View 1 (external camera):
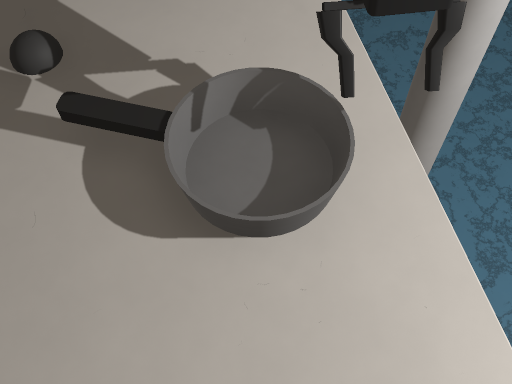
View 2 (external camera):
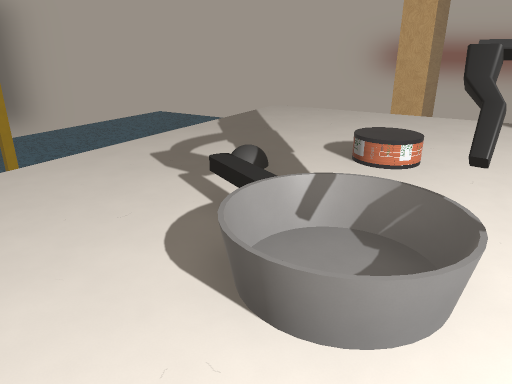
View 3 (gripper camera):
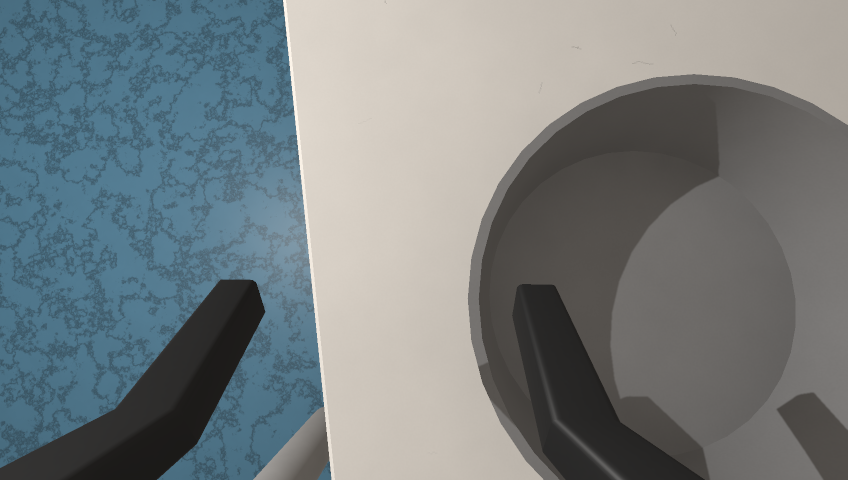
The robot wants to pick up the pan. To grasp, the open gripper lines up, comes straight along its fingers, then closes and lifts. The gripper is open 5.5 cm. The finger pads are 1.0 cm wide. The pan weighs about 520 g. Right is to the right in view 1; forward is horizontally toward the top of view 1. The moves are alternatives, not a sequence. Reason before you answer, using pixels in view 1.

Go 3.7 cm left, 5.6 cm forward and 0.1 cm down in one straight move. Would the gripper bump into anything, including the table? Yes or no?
Path of the gripper's tip: [389, 93] to [334, 40]
Height above the table: 8.7 cm to 8.5 cm
Nothing is in the way.
Answer: No

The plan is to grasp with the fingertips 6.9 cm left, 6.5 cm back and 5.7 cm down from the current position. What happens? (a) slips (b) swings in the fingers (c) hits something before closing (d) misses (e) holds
Open fingertips: [259, 211] and [331, 205]
Their height above the table: 2.9 cm
Way in: a finger hits the pan at [340, 176].
Answer: c

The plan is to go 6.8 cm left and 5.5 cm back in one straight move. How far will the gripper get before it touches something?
Path of the gripper's tip: [389, 93] to [300, 153]
Height above the table: 8.7 cm to 8.7 cm
Nothing is in the way.
Answer: All the way
